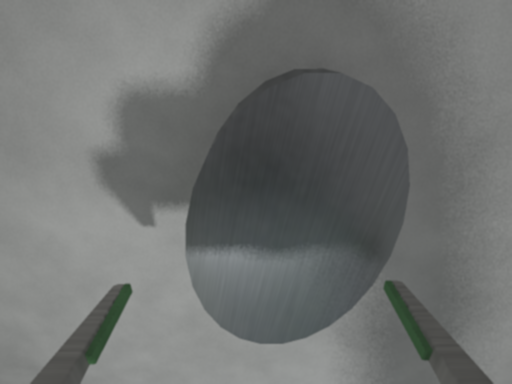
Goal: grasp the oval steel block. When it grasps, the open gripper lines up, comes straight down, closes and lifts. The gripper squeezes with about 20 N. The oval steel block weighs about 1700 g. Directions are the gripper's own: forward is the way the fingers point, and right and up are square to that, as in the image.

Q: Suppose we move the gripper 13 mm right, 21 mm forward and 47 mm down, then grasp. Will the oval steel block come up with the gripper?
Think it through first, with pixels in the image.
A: Open fingertips: [188, 324] and [375, 322]
Their height above the table: 13 mm
Way in: clear.
The fingers overlap it by 11 mm from their tips.
They meet a corner or a slope.
That's too steep for friction to hold.
Answer: No

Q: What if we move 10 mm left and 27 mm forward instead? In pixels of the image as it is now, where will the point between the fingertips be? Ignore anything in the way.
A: [237, 245]
